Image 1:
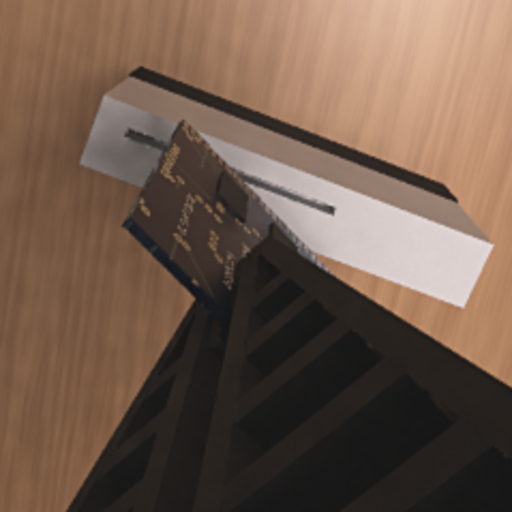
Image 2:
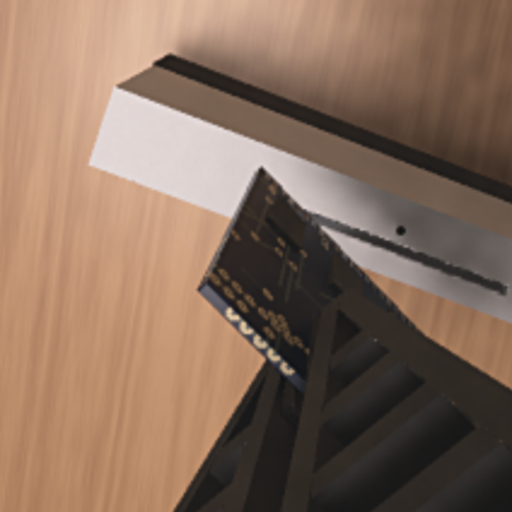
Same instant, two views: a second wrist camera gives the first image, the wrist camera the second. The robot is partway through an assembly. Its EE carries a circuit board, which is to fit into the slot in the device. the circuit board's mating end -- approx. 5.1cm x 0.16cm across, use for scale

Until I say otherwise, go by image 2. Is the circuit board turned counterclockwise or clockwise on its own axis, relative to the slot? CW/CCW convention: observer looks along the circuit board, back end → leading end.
Clockwise
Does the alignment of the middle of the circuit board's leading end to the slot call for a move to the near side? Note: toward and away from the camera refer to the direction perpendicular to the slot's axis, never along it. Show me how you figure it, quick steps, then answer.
Image 2: leading end at (354, 267), slot at (392, 247)
Image 1: leading end at (266, 209), slot at (231, 173)
Let g be the gap along the axis, d the offset away from image 2's camera, and s the offset to the right in image 2
s ≈ -7.8 mm
In image 2 it looks 2.7 mm out along the axis: 0.35 g + 0.93 d + 0.06 s = 2.7
In image 1 it looks 6.3 mm out along the axis: 0.27 g - 0.94 d + 0.22 s = 6.3
Solving: g = 18.0 mm, d = -3.4 mm
=> No
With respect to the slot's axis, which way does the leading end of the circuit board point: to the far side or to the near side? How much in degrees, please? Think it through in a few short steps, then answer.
Leading end at (354, 267)
10 mm back along its center line: (354, 287)
If it were straight, that would be at (353, 289)
The difference has a component of 1.4 px to the near side
At about 5.38 px/mm, that's 1.4 / 5.38 = 0.3 mm
Its back end leans asin(0.3 / 10) = 2° that way, so its leading end points to the far side
=> Far side, 2°
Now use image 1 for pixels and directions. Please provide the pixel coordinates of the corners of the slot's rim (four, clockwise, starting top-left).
(128, 129), (335, 207), (331, 215), (125, 137)
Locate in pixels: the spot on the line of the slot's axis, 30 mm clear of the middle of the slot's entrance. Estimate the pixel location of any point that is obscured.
(224, 214)
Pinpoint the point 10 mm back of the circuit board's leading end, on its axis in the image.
(266, 227)
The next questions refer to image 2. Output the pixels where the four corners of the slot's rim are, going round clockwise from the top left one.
(279, 199), (507, 286), (503, 294), (275, 208)
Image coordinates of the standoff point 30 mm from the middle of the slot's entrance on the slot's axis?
(400, 309)
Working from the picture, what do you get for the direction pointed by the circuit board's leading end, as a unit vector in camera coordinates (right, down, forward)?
[0.00, -0.22, 0.98]
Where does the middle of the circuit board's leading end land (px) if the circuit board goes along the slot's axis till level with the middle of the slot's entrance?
(354, 234)
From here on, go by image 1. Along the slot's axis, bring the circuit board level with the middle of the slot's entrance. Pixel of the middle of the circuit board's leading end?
(266, 185)
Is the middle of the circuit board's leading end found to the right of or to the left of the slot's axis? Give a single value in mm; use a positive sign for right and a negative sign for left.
+8.2
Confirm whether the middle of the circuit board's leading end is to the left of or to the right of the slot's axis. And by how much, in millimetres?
Right, 8.2 mm
